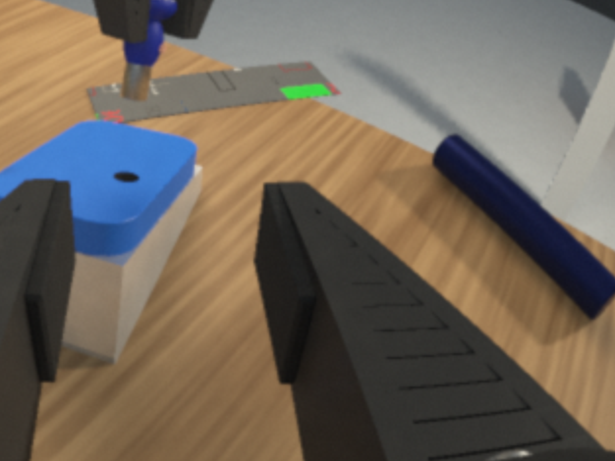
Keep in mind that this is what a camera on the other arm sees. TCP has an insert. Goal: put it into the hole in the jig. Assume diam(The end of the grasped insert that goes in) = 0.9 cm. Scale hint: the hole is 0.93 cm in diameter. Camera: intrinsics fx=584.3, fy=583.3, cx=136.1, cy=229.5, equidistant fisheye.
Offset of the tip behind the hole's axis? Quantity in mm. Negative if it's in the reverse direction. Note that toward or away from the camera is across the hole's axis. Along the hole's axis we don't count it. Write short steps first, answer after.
Tip at (133, 98), hole at (126, 177)
Gap along the axis ≈ 28.8 mm
Pushed straight in, it lands at (126, 176)
Its miss has a component of 0.0 px away from the viewer
Scale that way ≈ 1.16 px/mm
Offset = 0.0 / 1.16 = 0.0 mm
=> 0.0
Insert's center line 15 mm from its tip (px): (141, 54)
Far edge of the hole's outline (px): (126, 171)
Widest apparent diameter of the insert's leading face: 26 px
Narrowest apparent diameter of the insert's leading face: 5 px
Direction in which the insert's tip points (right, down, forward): [-0.17, 0.90, 0.40]
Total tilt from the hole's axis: 7°
